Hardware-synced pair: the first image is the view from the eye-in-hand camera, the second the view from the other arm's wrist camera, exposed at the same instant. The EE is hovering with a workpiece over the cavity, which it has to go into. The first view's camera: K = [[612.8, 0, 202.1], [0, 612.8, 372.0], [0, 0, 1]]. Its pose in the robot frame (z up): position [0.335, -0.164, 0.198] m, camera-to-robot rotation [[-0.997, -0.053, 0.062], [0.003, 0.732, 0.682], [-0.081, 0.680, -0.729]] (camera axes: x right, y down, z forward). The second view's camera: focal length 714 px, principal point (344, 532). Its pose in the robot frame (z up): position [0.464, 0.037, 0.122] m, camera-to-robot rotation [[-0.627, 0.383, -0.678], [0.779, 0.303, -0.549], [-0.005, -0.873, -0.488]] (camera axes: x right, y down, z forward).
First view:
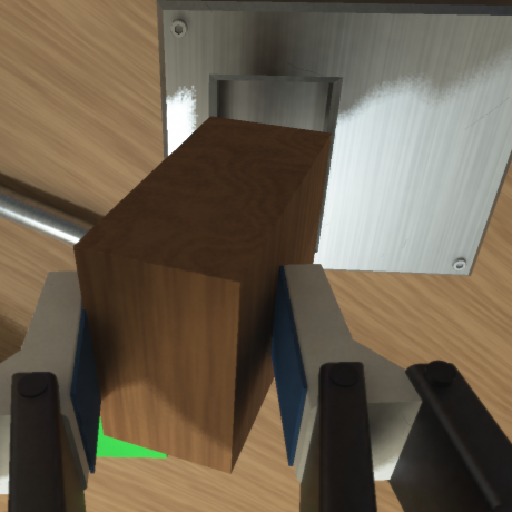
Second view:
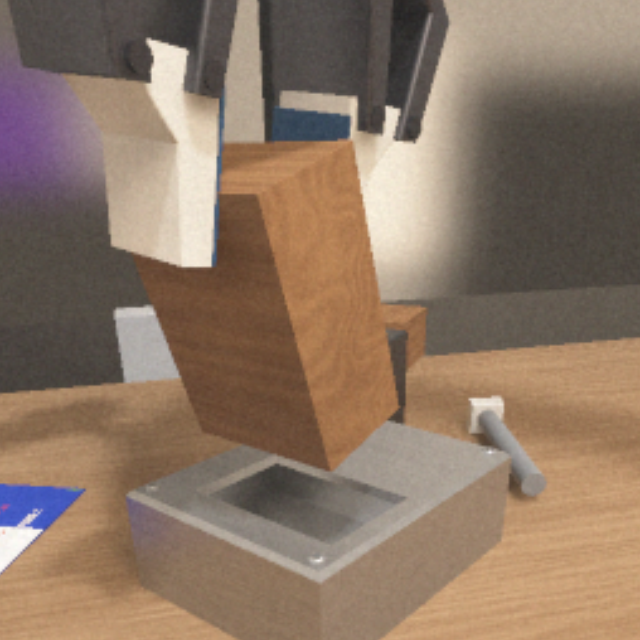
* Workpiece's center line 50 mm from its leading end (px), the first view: (188, 329)
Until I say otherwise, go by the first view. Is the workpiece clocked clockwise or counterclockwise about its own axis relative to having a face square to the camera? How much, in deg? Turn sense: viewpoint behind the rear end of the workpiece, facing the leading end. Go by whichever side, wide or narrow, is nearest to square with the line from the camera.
Counterclockwise, 26.5 degrees
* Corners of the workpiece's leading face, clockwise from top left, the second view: (201, 431), (270, 378), (399, 408), (331, 472)
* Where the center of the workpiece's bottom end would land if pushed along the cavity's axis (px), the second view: (300, 496)
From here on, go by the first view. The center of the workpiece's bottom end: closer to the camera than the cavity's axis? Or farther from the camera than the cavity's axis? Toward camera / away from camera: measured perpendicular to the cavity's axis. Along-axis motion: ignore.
Farther
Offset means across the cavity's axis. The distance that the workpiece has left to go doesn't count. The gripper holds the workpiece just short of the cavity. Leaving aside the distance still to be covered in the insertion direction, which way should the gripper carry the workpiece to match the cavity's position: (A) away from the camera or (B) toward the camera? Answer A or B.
B
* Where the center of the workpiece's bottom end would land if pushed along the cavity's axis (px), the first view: (263, 176)
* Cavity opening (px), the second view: (300, 494)
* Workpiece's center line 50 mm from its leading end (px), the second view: (243, 230)
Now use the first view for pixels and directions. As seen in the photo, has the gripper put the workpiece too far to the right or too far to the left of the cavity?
It has put it too far to the left.
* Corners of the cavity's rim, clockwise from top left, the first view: (216, 82), (334, 85), (312, 246), (214, 243)
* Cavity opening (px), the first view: (268, 172)
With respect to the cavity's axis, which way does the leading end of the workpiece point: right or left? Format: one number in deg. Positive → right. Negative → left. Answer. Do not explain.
+16.6
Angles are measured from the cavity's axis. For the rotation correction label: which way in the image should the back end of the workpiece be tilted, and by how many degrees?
Right, 16.6°
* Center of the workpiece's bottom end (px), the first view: (262, 216)
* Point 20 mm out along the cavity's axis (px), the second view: (297, 427)
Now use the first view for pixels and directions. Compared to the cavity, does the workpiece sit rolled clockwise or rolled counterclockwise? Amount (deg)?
0.0 degrees
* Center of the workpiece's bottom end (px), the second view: (297, 420)
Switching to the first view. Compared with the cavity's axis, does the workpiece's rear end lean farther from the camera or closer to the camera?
Closer
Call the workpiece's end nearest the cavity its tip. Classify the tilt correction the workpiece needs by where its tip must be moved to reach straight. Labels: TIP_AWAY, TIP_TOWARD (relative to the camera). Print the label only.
TIP_TOWARD
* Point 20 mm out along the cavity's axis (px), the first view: (268, 206)
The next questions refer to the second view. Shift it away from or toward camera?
Away
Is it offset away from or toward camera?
Toward
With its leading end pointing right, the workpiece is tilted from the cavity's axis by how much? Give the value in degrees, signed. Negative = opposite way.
+11.9
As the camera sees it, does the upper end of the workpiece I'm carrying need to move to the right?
Yes
